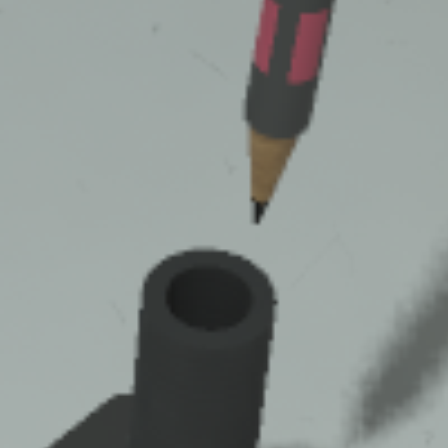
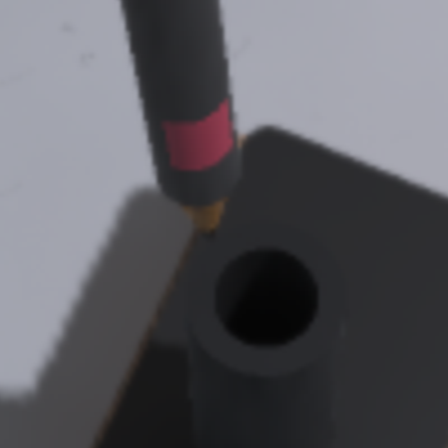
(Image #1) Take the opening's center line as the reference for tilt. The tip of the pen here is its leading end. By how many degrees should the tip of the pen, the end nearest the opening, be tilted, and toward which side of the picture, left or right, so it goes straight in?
2.9° to the right
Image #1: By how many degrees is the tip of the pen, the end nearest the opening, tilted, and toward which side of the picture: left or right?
2.9° to the left
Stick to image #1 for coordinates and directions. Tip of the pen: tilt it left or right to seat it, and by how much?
Right by 2.9°
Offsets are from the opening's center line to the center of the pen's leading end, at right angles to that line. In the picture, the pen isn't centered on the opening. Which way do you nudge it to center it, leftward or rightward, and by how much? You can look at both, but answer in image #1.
Leftward, 4.3 mm
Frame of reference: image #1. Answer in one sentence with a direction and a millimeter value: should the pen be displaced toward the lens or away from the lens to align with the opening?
It should be displaced 4.5 mm toward the lens.
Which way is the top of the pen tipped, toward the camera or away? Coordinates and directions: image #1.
away
